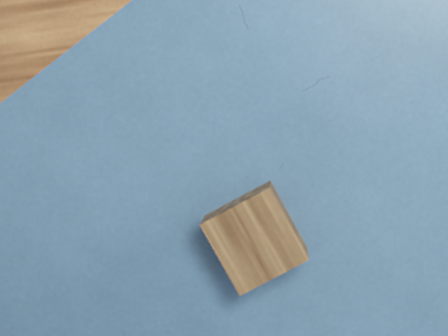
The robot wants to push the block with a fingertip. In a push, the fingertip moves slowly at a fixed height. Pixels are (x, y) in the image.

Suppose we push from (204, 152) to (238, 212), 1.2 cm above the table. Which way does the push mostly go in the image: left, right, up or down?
down

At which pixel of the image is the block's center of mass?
(255, 237)

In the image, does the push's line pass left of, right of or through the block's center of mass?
Through it

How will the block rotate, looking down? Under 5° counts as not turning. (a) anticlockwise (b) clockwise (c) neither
c
